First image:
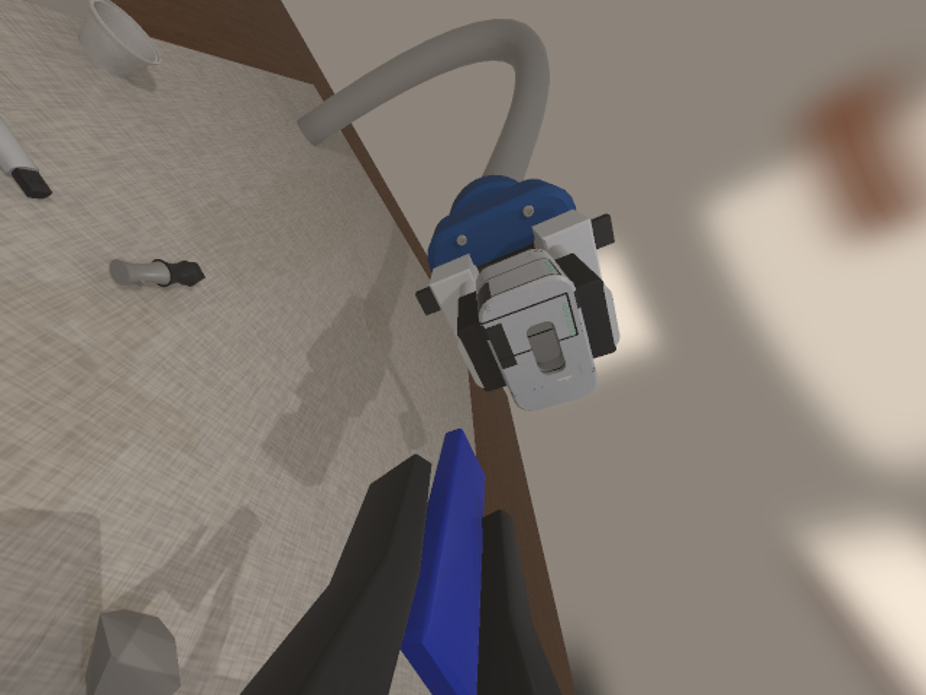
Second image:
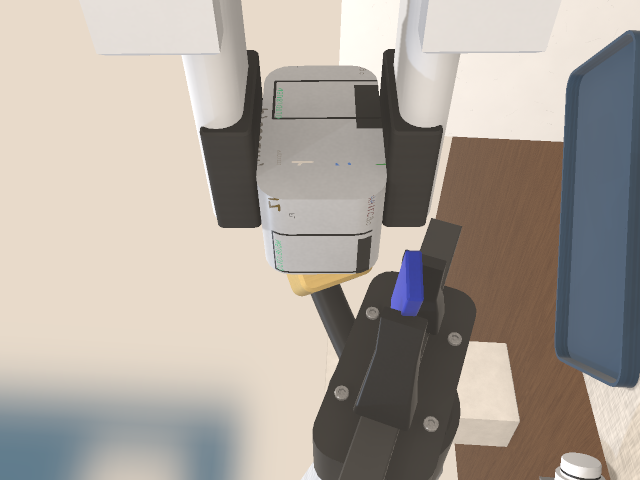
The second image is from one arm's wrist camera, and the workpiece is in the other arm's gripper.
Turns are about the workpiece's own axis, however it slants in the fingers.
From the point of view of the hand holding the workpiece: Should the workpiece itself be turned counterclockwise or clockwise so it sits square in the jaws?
Counterclockwise
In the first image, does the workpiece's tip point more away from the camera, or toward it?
Away
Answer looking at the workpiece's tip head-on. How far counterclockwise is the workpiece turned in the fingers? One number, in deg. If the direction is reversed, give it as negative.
20
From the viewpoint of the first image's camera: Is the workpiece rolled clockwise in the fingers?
Yes
